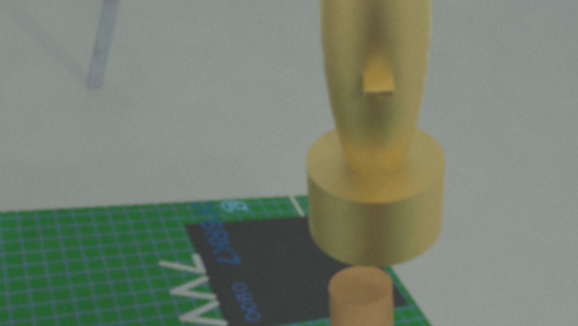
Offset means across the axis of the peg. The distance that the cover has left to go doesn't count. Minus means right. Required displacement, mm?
2 mm
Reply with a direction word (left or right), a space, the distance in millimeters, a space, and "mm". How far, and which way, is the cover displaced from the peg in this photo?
right 2 mm
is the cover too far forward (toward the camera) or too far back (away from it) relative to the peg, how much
too far back, 1 mm
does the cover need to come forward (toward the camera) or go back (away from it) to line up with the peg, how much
forward, 1 mm
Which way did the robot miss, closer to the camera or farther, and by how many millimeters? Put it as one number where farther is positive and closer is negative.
+1 mm
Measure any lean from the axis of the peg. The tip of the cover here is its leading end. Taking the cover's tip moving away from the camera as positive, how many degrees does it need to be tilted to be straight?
-9°
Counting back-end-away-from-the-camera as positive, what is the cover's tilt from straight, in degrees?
-9 degrees
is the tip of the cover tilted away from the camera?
yes
